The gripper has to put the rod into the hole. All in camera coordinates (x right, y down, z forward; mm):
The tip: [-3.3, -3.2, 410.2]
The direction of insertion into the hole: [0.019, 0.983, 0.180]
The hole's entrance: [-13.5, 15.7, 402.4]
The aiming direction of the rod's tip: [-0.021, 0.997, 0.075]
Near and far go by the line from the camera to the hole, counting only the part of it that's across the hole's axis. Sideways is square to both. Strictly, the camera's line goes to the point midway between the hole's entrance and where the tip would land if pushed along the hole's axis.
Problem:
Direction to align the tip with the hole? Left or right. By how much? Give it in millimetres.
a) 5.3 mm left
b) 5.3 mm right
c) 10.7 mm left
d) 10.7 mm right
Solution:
c

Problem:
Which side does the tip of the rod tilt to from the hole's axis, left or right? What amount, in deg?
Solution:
left, 2°

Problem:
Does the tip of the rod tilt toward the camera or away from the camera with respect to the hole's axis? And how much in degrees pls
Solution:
toward, 6°

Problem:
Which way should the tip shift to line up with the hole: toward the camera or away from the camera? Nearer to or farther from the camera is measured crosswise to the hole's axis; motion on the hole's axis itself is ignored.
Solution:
toward
